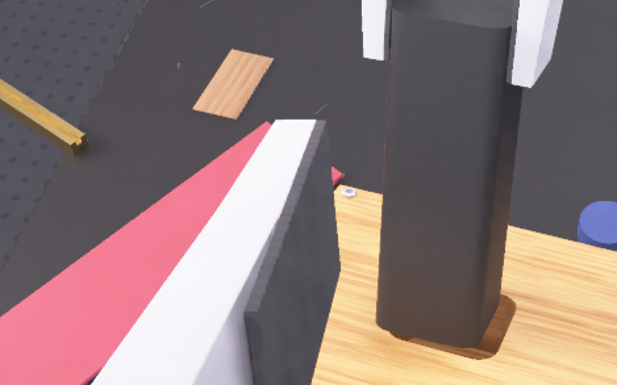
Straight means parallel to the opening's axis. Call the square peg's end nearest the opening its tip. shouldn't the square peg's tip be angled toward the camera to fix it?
no
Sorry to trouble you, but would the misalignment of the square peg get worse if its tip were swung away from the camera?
No
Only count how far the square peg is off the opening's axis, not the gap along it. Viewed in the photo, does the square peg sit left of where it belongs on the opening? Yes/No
Yes
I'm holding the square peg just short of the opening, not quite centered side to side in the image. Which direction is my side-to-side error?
Leftward.
